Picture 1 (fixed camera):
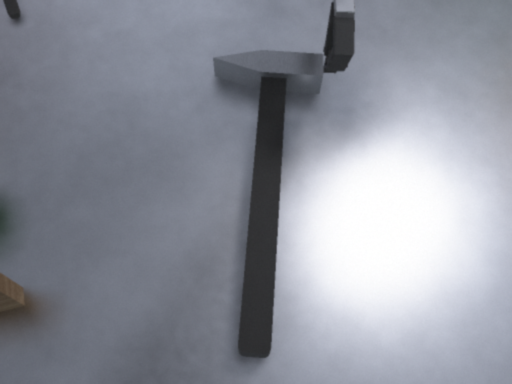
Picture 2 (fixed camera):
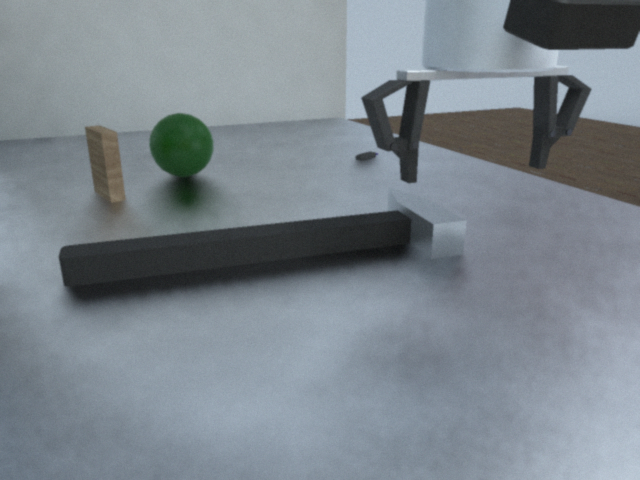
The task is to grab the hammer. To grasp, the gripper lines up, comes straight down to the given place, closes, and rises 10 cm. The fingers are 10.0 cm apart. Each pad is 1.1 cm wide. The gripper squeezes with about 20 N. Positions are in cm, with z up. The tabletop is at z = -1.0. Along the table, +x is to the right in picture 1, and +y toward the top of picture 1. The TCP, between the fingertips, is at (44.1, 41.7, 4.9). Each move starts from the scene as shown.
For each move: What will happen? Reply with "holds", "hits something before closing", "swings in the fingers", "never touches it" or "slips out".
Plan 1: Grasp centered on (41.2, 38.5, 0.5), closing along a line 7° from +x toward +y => holds
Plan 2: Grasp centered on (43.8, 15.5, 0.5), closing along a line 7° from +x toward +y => hits something before closing
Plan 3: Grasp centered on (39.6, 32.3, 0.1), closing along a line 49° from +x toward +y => swings in the fingers
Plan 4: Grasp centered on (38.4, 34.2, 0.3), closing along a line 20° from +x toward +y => swings in the fingers
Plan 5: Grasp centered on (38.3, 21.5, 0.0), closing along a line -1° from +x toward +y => swings in the fingers
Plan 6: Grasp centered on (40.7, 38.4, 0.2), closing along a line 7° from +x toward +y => holds
